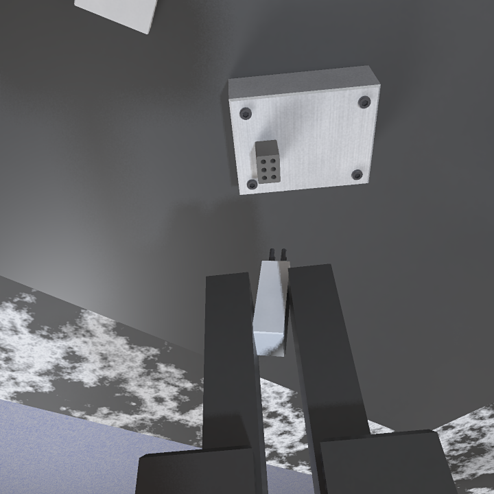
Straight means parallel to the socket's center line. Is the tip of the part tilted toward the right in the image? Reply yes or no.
yes
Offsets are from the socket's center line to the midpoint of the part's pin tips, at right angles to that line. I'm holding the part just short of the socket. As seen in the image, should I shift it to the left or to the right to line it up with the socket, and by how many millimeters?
To the right, 0.6 mm
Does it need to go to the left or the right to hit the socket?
right
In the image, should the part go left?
No
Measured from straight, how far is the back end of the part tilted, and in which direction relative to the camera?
3°, away from the camera
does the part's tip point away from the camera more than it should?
no
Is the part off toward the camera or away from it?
away
